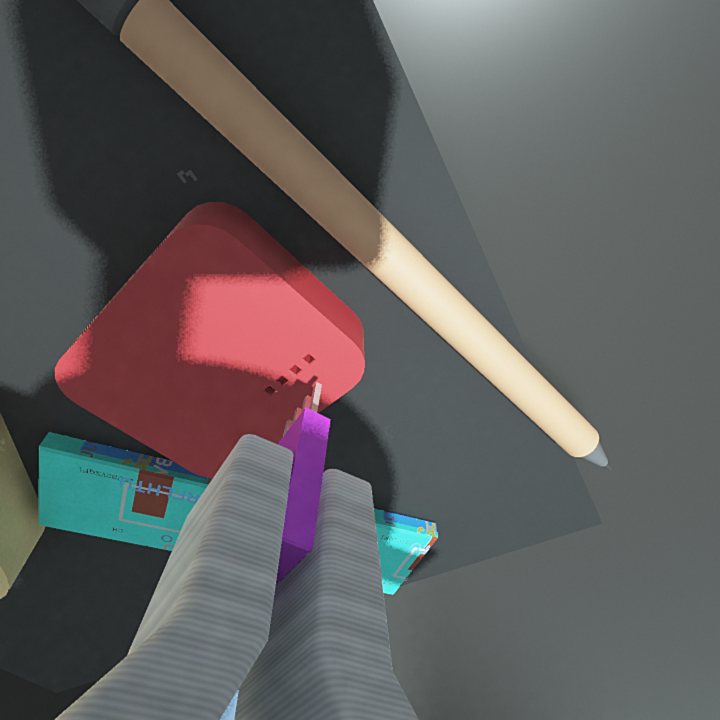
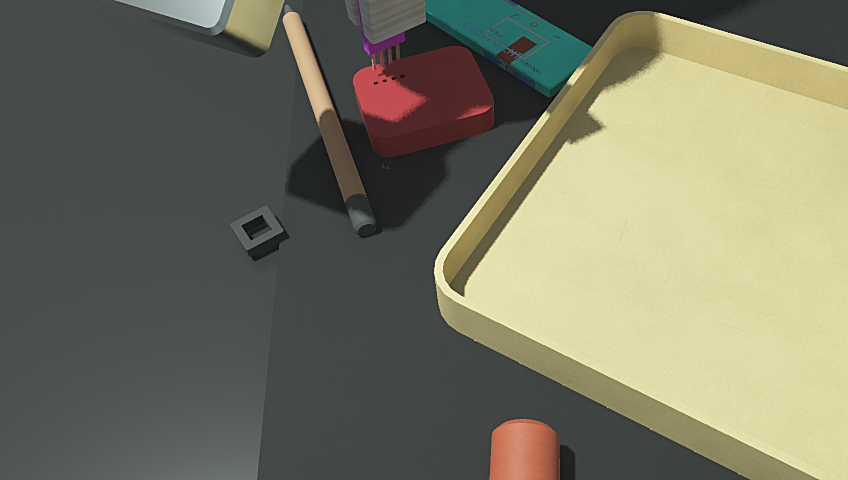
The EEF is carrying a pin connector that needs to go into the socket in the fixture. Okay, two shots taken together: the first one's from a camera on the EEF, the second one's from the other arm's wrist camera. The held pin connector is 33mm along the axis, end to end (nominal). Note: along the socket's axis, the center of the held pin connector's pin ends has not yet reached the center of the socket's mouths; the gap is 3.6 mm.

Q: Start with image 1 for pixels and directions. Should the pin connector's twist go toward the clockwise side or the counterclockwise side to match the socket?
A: clockwise
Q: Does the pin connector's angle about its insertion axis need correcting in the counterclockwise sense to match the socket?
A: No.
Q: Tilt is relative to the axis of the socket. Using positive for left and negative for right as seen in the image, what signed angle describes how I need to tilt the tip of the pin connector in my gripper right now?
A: 3°
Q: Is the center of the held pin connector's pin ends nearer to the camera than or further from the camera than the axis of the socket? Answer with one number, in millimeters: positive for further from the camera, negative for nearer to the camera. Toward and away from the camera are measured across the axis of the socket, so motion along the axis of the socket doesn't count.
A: +3.2
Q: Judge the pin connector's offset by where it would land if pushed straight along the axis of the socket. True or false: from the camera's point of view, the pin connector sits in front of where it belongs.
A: False
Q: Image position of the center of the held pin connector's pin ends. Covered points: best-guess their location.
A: (303, 404)
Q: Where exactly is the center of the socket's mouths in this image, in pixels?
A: (288, 375)
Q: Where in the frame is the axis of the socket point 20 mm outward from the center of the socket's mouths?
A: (274, 457)
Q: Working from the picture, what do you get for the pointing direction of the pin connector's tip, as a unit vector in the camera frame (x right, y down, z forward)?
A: [0.04, -0.58, 0.81]
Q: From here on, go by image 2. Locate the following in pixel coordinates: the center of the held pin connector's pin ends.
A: (386, 64)
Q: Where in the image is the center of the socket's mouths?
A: (389, 79)
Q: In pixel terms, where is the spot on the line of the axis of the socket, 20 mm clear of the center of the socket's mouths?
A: (382, 37)
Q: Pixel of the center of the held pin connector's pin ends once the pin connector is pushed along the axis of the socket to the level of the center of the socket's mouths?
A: (387, 71)
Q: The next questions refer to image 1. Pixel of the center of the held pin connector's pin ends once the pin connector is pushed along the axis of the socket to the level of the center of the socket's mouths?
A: (304, 391)
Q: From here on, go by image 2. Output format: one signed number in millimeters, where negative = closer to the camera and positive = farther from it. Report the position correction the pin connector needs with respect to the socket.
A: -4.6
